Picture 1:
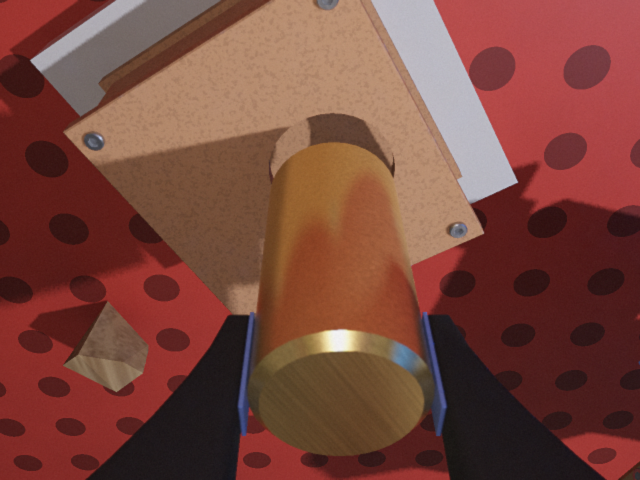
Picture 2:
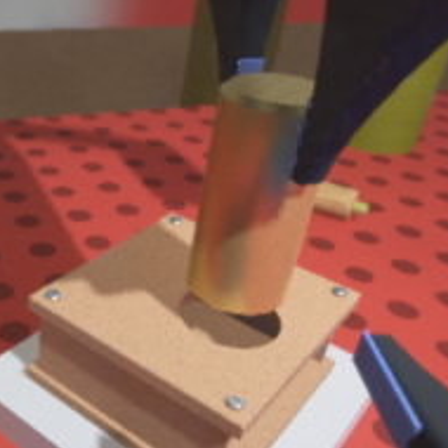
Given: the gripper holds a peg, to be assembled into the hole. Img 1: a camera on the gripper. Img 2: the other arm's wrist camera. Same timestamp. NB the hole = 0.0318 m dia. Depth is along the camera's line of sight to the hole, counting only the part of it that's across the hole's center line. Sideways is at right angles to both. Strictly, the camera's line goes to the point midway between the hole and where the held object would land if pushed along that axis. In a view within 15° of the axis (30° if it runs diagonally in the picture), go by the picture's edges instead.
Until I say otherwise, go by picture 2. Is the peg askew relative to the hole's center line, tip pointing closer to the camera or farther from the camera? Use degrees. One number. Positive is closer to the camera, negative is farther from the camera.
0

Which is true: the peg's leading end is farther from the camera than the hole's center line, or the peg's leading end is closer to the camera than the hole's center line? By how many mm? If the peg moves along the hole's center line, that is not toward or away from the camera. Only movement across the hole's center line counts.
0 mm

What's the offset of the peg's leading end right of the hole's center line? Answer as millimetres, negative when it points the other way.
0

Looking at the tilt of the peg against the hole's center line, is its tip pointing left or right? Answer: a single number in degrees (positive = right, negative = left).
0

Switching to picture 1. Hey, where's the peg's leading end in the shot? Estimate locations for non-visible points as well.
(332, 194)

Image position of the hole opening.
(331, 171)

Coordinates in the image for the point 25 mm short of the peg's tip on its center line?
(335, 259)

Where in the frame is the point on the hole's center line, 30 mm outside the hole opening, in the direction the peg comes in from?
(335, 243)

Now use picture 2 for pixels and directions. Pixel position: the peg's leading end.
(234, 289)

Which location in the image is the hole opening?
(229, 314)

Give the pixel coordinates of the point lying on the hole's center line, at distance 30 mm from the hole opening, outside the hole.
(249, 232)

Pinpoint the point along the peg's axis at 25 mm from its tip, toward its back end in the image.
(251, 217)

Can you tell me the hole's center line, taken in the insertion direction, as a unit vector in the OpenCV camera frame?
[-0.05, 0.84, 0.54]

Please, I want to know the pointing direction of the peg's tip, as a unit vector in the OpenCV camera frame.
[-0.05, 0.84, 0.53]

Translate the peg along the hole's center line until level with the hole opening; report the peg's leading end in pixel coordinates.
(227, 314)

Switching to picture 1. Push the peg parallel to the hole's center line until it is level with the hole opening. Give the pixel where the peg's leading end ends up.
(331, 173)
